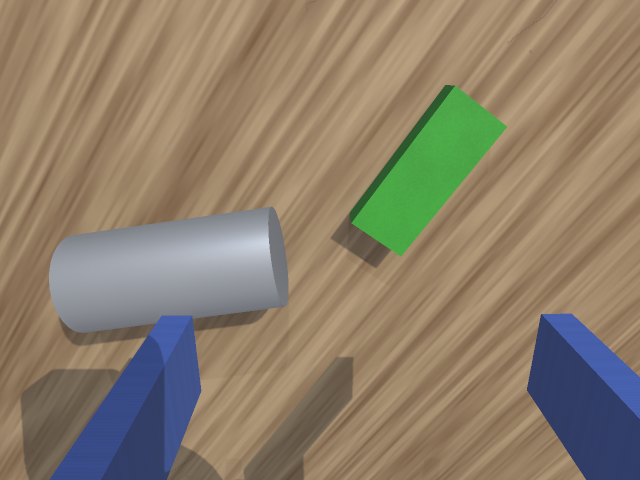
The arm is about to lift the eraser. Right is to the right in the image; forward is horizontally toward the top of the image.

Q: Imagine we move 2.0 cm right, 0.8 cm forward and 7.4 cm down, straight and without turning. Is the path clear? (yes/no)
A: no

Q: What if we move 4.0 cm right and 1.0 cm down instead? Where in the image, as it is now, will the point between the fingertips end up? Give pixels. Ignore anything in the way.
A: (510, 329)

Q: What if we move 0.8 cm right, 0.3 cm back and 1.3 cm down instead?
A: (388, 333)

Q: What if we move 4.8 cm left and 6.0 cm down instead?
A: (223, 257)

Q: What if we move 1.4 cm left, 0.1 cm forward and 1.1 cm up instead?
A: (307, 376)

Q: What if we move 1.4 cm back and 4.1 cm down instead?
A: (352, 316)

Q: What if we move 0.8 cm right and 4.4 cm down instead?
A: (376, 276)

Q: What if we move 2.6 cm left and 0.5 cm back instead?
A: (259, 367)
